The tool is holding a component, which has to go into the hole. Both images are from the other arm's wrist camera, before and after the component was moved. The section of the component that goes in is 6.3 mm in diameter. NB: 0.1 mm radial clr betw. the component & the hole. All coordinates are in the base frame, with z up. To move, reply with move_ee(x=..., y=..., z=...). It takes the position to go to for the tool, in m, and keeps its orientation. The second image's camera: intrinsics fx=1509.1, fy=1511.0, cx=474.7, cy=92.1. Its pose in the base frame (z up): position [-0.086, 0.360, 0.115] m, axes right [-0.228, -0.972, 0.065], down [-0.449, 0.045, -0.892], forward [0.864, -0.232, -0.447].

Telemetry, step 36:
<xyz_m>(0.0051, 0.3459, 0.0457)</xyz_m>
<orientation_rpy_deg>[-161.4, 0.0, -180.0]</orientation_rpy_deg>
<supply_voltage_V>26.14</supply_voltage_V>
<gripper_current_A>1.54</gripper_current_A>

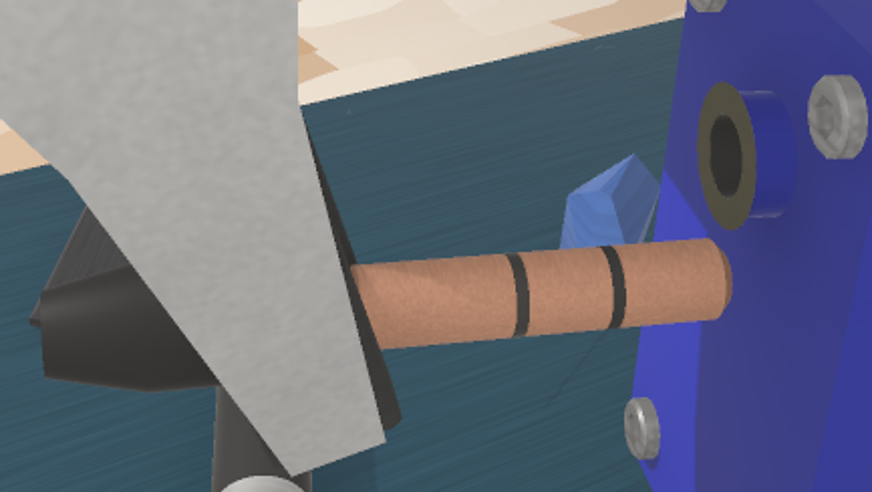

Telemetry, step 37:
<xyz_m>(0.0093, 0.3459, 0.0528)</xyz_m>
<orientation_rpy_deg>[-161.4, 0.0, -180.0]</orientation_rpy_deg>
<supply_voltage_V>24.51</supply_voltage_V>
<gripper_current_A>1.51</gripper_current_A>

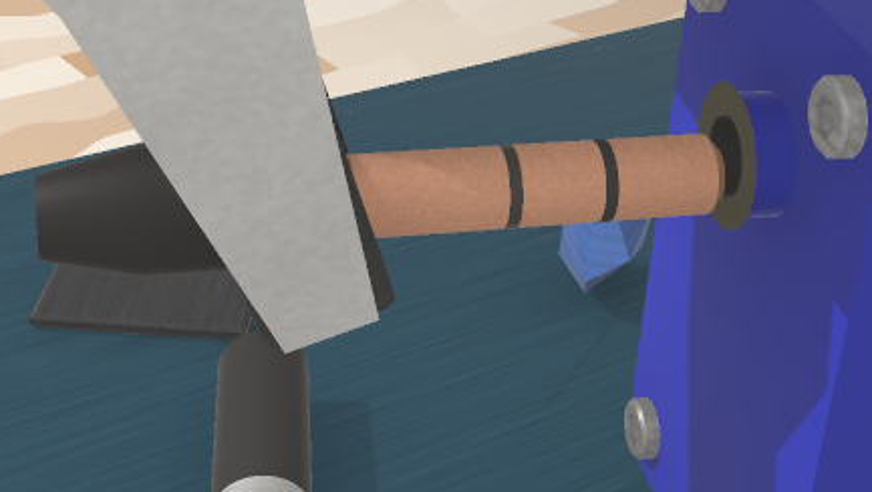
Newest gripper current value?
1.51 A

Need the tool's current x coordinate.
0.0093 m

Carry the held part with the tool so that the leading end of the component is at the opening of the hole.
move_ee(x=0.0095, y=0.3451, z=0.0542)
